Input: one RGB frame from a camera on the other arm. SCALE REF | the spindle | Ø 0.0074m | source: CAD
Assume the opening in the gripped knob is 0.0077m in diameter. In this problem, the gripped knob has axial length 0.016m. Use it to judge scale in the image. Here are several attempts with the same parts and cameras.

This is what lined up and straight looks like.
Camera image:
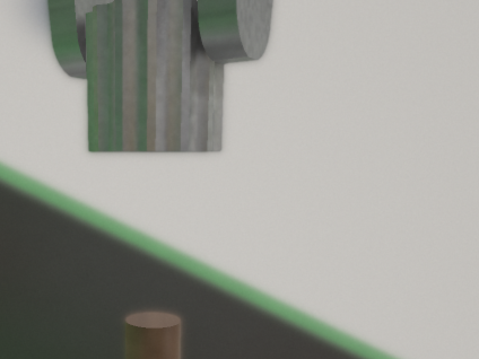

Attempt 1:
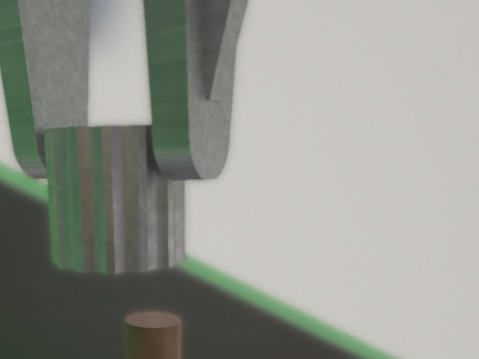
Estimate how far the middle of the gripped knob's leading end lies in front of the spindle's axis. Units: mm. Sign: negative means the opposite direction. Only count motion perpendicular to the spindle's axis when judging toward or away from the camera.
3.0
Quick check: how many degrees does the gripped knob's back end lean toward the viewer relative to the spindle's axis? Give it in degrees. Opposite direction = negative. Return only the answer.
1
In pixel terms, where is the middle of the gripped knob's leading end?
[119, 258]
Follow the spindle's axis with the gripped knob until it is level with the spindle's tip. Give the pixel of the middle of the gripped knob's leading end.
[119, 326]

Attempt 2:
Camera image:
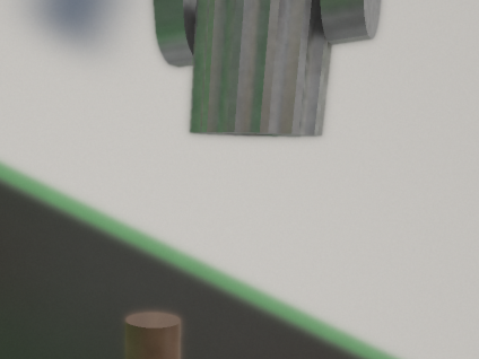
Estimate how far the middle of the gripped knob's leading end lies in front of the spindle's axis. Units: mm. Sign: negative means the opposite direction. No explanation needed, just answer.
-3.9
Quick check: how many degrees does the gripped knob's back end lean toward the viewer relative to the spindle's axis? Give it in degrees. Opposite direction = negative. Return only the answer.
1
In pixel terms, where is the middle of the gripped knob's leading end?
[253, 135]
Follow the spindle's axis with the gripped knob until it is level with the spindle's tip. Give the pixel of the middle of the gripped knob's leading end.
[245, 314]

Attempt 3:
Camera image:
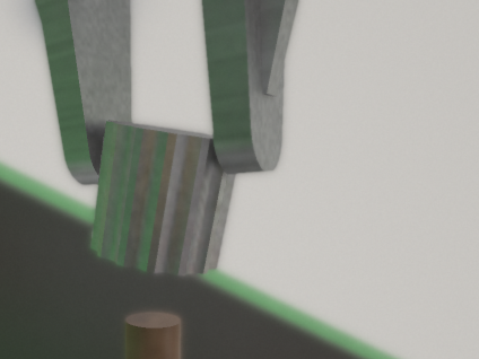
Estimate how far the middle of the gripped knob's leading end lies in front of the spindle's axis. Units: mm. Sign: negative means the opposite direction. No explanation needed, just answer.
-0.1
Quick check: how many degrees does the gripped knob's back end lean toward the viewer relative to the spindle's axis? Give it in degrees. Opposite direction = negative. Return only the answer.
5
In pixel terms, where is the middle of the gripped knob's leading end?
[153, 254]
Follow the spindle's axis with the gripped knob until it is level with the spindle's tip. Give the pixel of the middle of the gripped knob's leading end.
[153, 319]

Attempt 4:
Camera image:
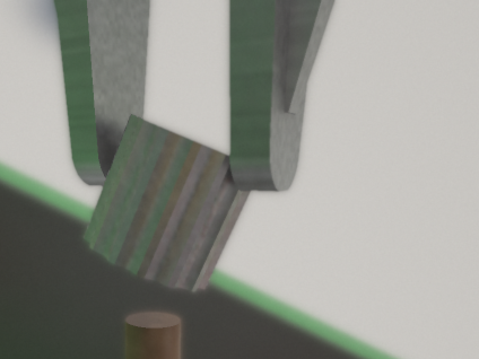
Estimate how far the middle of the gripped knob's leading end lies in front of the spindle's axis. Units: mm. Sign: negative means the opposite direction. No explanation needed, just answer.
2.1
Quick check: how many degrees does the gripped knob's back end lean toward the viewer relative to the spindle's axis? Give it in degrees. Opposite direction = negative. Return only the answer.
4
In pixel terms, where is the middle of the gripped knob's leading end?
[145, 260]
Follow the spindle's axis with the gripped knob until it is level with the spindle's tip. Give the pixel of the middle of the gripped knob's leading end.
[144, 324]

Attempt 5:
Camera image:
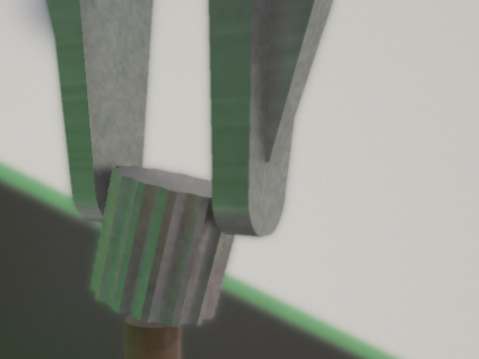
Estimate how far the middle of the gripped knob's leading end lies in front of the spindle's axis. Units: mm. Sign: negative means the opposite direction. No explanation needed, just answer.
-0.1
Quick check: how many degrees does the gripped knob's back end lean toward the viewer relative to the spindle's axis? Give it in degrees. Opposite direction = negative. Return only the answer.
6
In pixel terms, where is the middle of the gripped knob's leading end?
[152, 298]
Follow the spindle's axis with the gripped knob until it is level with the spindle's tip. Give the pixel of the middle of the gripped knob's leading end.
[152, 319]

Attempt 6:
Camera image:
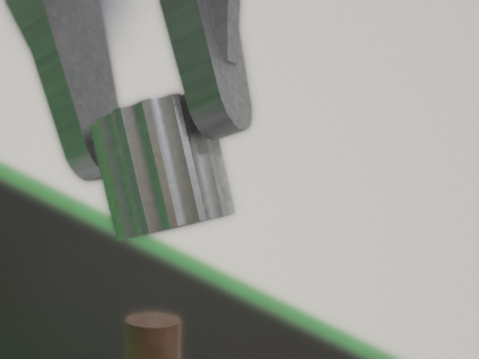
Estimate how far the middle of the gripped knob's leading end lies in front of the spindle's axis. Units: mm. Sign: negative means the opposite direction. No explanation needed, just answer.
-4.7
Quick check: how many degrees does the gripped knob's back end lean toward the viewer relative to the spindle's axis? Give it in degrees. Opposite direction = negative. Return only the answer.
-8
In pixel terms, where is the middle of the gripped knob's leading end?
[175, 227]
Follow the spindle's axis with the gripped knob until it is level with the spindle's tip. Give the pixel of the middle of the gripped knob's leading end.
[174, 309]

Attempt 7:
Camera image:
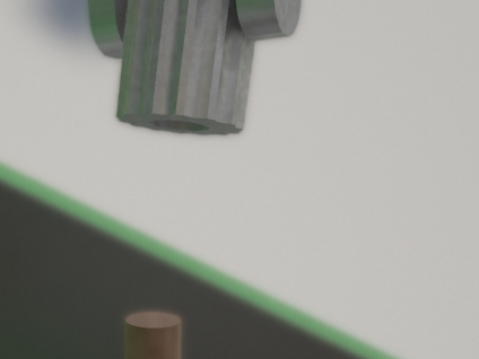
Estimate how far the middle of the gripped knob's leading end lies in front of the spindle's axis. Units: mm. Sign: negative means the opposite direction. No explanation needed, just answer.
-3.8
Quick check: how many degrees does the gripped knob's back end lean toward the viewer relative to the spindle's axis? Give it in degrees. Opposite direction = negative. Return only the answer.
-5
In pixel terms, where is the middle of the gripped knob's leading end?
[178, 125]
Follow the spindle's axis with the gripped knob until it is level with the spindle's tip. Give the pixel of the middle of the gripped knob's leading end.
[175, 311]
